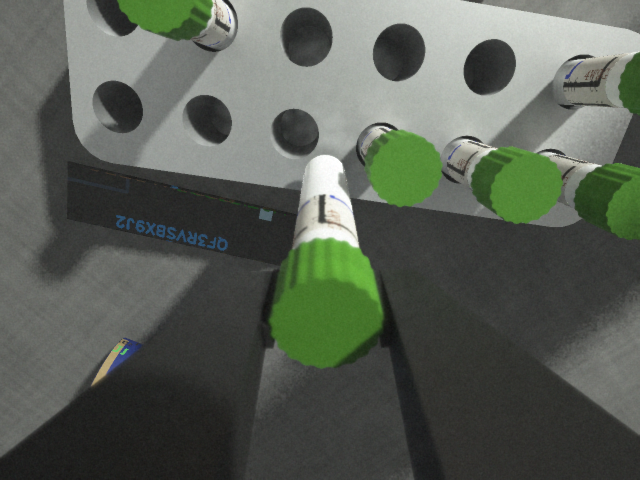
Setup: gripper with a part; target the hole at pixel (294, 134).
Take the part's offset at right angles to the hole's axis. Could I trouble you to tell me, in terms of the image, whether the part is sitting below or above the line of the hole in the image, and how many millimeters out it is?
Below, 11.1 mm
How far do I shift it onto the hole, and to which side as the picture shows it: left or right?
9.2 mm to the left
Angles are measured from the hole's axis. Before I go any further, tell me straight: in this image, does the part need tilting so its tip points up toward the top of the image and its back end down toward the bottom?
No
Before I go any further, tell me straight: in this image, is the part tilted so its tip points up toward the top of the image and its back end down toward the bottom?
Yes
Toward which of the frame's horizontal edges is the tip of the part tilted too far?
Toward the top edge
